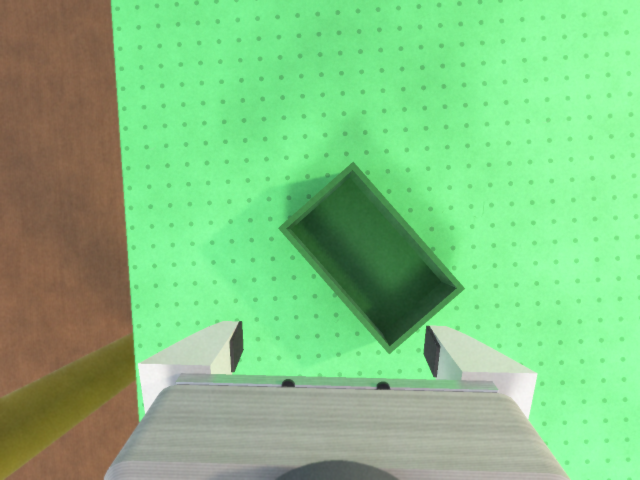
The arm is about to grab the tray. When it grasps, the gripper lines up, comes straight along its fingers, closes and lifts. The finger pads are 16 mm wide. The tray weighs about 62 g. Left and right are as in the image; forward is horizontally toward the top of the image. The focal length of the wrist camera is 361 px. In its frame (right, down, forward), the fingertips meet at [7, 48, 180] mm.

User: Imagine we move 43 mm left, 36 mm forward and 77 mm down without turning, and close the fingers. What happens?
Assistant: It's held firmly, and lifts cleanly.

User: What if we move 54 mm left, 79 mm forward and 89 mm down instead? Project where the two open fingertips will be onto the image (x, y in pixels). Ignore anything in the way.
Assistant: [197, 196] and [318, 198]

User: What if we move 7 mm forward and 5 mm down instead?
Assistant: [246, 318] and [422, 322]

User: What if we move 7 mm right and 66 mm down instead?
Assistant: [275, 308] and [408, 311]

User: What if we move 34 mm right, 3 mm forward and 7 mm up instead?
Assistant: [310, 333] and [501, 337]

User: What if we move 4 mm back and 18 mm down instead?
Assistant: [250, 333] and [415, 337]

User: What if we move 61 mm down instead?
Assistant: [264, 310] and [399, 313]

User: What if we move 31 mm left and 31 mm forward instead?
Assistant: [181, 272] and [361, 275]

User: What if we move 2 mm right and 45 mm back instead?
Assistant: [248, 424] and [428, 429]
